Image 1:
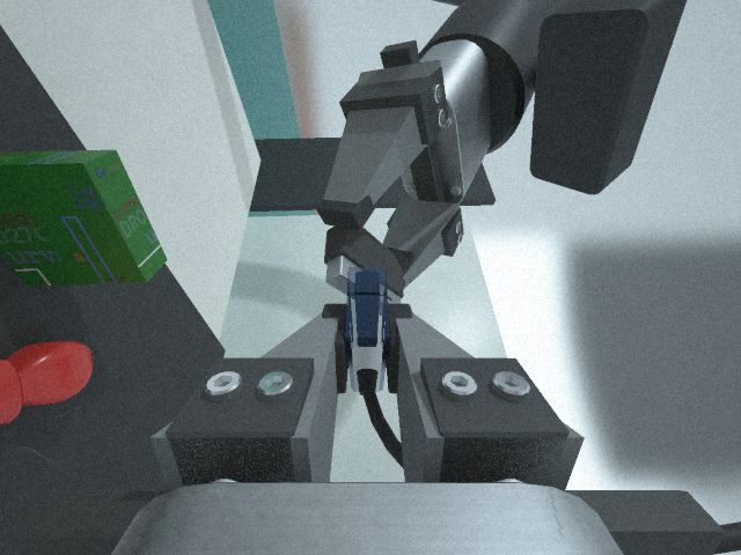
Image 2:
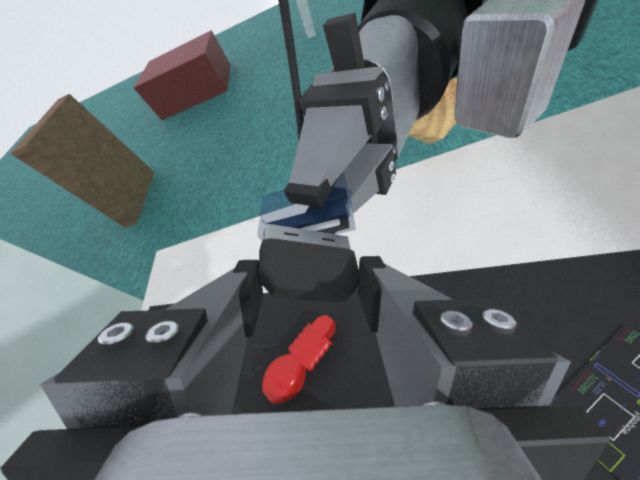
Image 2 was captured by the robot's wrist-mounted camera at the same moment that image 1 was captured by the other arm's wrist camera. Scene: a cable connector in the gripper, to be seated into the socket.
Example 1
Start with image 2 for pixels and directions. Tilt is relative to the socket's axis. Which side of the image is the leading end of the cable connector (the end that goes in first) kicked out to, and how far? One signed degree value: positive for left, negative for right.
4°

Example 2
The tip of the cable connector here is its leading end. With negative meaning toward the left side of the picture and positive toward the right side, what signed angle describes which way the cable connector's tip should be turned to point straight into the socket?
+4°

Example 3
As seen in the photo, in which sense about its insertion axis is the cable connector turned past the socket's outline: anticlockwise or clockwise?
clockwise

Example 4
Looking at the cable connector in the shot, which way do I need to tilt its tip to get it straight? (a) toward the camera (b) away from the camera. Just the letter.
a

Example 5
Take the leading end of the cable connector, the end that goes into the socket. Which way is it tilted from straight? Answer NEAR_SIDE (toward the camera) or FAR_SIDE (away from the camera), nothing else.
FAR_SIDE

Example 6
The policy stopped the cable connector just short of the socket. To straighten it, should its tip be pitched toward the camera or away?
Its tip should be pitched toward the camera.

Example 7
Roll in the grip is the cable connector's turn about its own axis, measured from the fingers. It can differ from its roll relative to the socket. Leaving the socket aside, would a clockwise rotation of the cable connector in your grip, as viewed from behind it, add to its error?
Yes

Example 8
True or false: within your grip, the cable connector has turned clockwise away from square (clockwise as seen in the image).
True

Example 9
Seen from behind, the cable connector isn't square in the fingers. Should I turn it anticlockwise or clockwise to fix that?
anticlockwise
